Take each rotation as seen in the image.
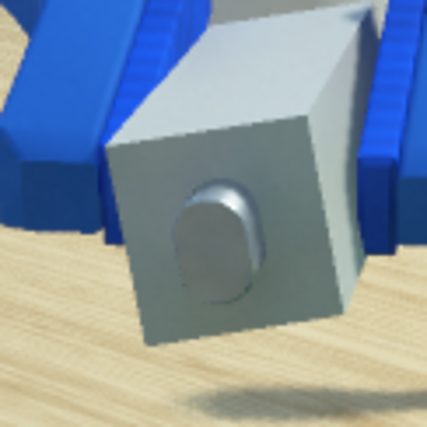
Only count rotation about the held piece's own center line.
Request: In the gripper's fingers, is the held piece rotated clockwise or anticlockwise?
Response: Anticlockwise
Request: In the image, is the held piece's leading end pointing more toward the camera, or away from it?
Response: Toward
